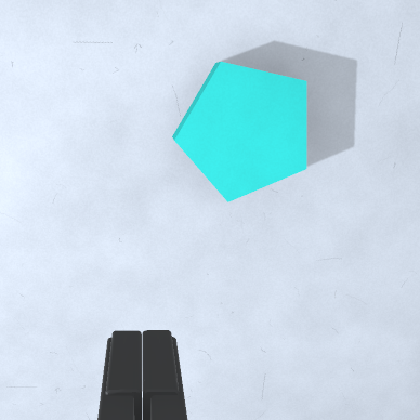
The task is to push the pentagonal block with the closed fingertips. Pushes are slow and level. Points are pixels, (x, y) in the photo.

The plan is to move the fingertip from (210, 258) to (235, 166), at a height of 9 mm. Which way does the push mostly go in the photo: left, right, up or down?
up

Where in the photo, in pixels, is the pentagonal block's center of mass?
(243, 131)

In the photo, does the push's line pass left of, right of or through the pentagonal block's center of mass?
Through it

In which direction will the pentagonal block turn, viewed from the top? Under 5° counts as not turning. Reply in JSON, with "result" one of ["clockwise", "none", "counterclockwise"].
{"result": "none"}
